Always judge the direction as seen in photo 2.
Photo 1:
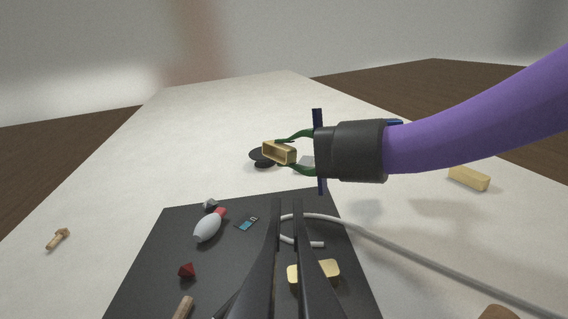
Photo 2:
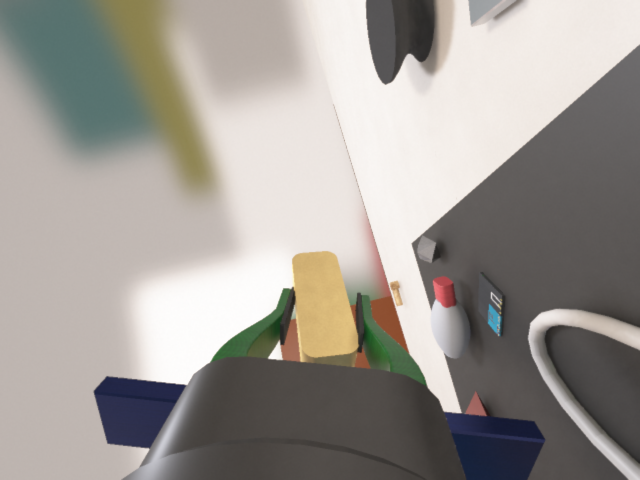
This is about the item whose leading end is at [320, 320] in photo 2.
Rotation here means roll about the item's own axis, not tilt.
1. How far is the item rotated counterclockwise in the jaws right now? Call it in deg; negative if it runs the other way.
13.3
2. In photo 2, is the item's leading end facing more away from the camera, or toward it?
away
